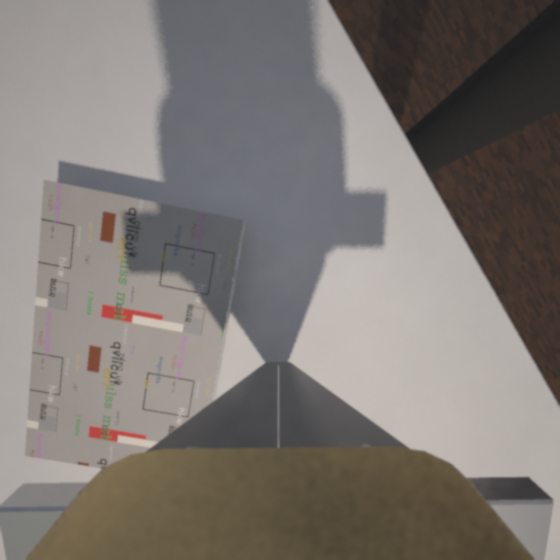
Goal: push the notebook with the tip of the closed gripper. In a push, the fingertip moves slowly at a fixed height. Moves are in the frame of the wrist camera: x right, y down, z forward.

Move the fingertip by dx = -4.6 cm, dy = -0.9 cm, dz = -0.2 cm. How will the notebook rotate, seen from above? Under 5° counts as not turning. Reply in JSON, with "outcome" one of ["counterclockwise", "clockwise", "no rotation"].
{"outcome": "no rotation"}
